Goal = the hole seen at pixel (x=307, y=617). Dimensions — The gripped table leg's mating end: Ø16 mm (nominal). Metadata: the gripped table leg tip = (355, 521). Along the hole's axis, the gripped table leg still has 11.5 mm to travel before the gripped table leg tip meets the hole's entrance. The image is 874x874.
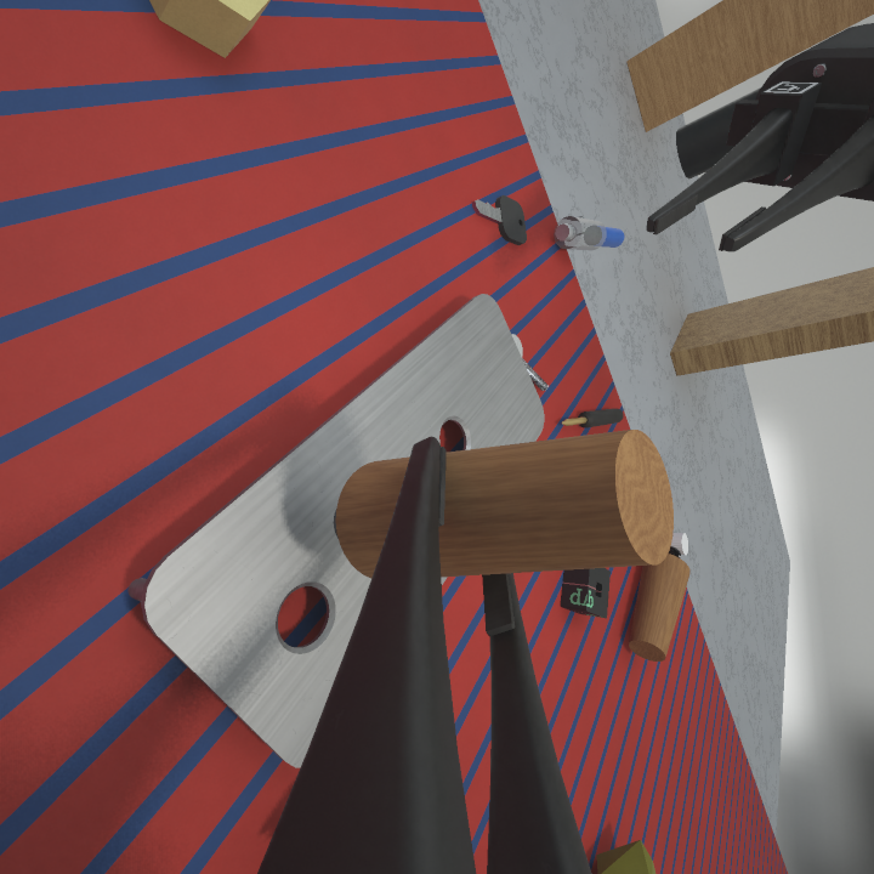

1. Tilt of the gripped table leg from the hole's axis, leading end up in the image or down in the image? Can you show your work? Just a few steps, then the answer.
Leading end at (355, 521)
50 mm back along its center line: (491, 509)
If it were straight, that would be at (499, 526)
The difference has a component of 14.3 px up in the image
At about 4.68 px/mm, that's 14.3 / 4.68 = 3.1 mm
Its tail end leans asin(3.1 / 50) = 4° that way, so its leading end points down in the image
Answer: down
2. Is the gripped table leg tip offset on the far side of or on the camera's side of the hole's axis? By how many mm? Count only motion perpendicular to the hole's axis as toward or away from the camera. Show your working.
Leading end at (355, 521), hole at (307, 617)
Gap along the axis ≈ 11.5 mm
Pushed straight in, it lands at (332, 521)
Its miss has a component of 4.9 px away from the camera
Scale that way ≈ 2.88 px/mm
Offset = 4.9 / 2.88 = 1.7 mm
Answer: 1.7 mm to the far side
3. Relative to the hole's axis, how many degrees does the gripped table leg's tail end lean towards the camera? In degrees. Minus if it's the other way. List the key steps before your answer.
If it were straight, the gripped table leg would be seen about 38° from end-on
It's seen about 35° from end-on
Its tail end leans 38 - 35 = 3° towards the camera, so its leading end points away from the camera
Answer: 3
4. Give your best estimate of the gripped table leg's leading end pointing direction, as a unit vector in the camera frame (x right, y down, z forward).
[-0.70, 0.18, 0.69]
